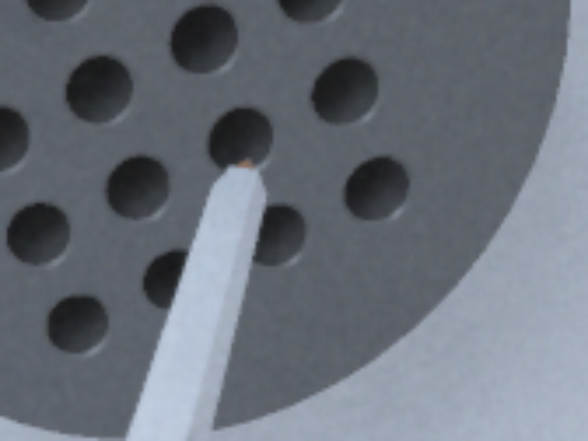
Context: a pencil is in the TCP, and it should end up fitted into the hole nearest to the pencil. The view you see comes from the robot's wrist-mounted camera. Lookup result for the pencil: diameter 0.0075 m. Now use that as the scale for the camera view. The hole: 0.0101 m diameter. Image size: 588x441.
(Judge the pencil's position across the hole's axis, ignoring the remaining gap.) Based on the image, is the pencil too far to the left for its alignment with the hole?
Yes

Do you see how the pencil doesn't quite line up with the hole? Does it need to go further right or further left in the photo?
It needs to go further right.

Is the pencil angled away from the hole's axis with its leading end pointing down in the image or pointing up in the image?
up

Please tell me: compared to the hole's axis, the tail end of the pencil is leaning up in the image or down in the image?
down

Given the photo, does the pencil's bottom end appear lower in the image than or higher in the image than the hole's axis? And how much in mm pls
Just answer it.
0.4 mm higher

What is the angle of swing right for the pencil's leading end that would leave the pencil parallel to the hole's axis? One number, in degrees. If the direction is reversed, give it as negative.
-19

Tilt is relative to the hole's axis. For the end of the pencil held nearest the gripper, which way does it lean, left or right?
left
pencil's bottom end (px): (247, 162)
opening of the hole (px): (241, 141)
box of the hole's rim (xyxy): [208, 108, 274, 174]
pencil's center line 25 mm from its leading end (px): (232, 215)
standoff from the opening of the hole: 13.6 mm
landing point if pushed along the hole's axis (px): (224, 139)
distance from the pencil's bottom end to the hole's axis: 2.7 mm
